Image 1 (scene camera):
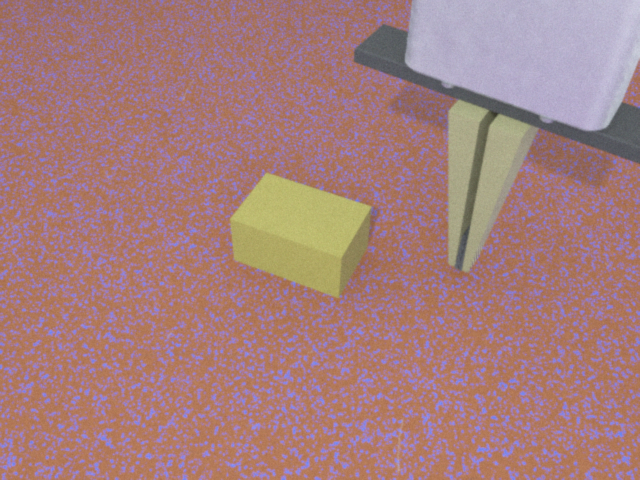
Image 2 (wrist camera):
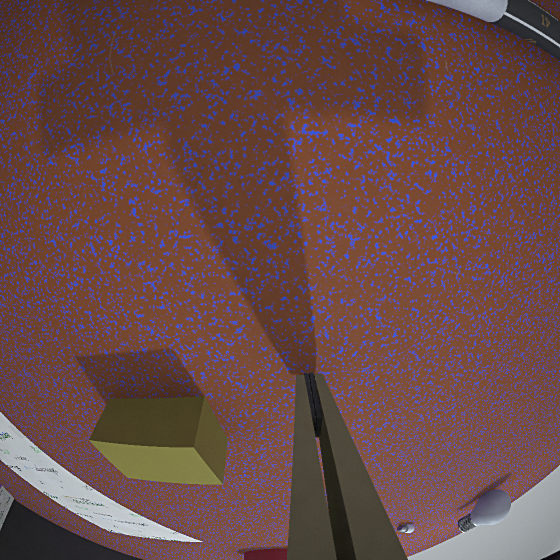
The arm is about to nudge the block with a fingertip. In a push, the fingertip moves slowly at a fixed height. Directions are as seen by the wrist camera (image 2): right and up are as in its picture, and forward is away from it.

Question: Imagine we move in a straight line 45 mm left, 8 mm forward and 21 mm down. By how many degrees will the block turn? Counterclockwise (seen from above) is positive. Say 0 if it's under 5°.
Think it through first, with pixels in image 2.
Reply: The push goes from (308, 382) to (195, 418).
In image 2, it goes mostly left.
The center of mass is at (161, 442). Projected to the push's height, it's at (165, 428).
The push's line passes through the center of mass.
Pushing left, through the center of mass, slides it with almost no turn.
Answer: 0
